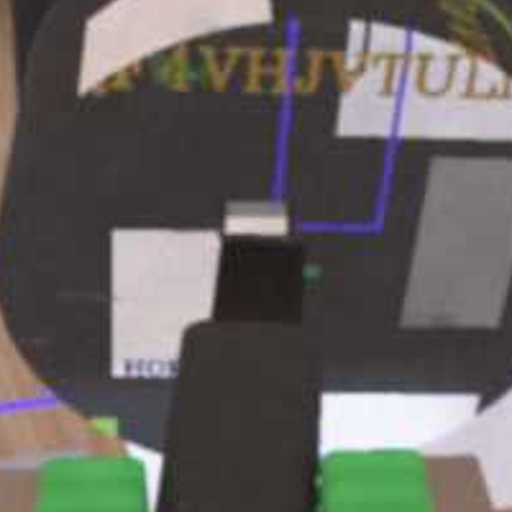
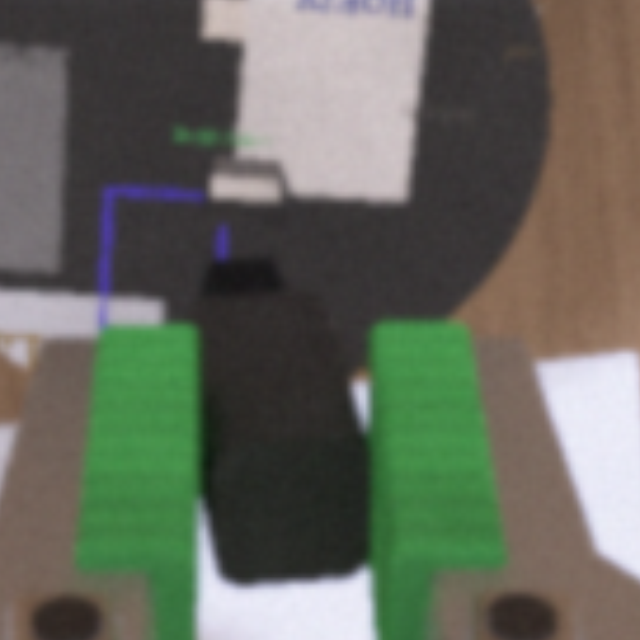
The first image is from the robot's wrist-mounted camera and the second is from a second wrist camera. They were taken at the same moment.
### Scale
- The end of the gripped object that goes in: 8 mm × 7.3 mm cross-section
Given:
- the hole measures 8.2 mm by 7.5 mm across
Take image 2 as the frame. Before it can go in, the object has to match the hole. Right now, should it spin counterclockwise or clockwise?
clockwise

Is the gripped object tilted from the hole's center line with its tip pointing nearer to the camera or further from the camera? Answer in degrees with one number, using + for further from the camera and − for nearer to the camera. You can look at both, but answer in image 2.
+5

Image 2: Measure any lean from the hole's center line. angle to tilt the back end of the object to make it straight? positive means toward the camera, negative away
-5°

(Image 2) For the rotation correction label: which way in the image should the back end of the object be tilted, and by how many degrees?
Left, 7°

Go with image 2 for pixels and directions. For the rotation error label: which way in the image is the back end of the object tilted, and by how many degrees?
Right, 7°

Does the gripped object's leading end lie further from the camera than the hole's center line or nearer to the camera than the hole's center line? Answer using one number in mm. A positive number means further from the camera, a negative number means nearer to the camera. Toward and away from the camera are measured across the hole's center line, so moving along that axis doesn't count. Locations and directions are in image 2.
+4.3

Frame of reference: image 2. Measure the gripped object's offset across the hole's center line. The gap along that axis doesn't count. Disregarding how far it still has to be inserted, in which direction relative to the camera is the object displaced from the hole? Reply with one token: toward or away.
away
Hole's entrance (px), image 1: (256, 230)
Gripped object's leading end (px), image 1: (263, 267)
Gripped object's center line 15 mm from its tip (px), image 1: (250, 393)
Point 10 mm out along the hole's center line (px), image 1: (261, 296)
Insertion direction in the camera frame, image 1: [-0.07, -0.60, 0.80]
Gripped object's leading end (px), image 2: (242, 293)
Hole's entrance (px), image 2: (245, 193)
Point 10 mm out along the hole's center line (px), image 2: (243, 248)
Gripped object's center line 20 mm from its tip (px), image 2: (268, 406)
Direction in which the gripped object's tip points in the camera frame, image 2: [-0.13, -0.36, 0.92]
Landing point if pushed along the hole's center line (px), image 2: (244, 232)
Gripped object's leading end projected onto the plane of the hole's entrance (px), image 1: (257, 198)

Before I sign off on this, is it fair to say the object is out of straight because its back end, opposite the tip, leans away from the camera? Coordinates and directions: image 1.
Yes

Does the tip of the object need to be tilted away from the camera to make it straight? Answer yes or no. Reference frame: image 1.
yes
